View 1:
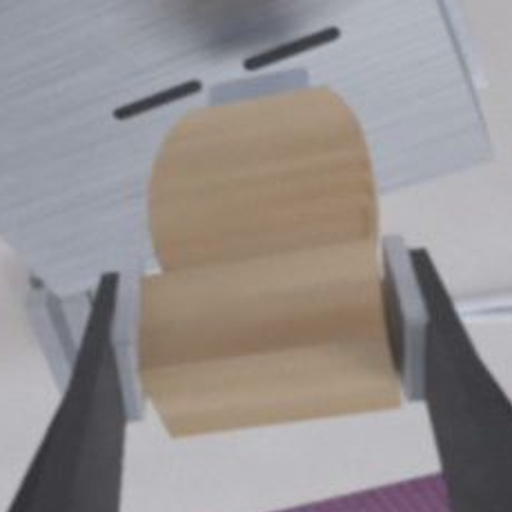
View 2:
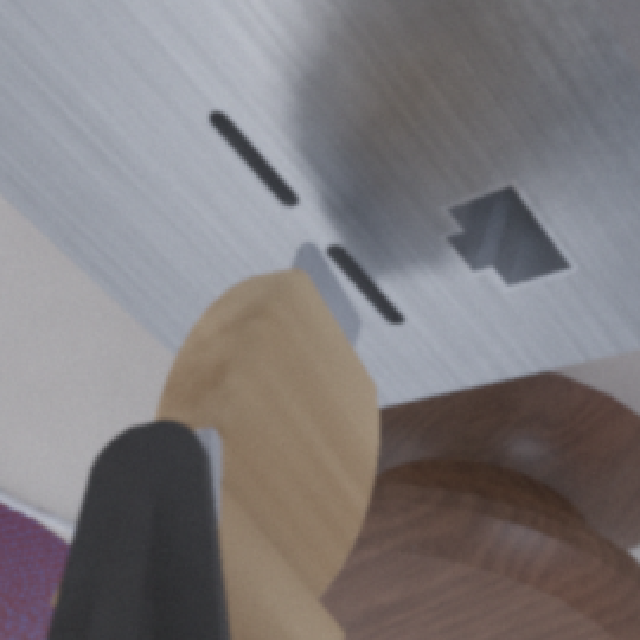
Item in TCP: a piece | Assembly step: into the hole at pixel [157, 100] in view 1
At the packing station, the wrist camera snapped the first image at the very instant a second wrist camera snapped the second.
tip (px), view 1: [258, 81]
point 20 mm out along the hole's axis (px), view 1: [155, 204]
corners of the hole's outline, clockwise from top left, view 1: [110, 110], [197, 77], [204, 89], [118, 122]
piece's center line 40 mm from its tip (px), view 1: [268, 322]
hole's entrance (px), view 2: [255, 160]
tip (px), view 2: [332, 285]
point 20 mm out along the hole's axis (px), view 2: [191, 305]
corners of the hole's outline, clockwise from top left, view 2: [204, 117], [221, 108], [303, 201], [286, 209]
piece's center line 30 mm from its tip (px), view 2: [247, 509]
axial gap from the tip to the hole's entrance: 4.2 mm
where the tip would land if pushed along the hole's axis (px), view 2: [342, 256]
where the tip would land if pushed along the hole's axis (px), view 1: [256, 60]
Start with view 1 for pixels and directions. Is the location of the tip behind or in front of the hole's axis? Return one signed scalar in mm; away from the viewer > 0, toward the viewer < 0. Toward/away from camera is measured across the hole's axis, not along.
-6.6
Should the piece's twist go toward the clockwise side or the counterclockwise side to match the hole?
counterclockwise
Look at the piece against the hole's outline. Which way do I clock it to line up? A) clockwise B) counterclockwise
B
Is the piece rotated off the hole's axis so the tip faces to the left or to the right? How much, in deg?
right, 1.3 deg
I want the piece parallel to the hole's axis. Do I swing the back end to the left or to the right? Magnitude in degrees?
right, 1.3 deg
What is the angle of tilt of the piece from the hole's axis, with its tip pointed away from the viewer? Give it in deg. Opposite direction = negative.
0.5
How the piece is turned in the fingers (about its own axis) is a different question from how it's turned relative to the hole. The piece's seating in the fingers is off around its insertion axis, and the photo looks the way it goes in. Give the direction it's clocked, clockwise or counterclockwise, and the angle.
counterclockwise, 9.5°
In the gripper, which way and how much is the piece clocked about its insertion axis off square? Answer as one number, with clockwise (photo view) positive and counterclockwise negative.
-9.5°
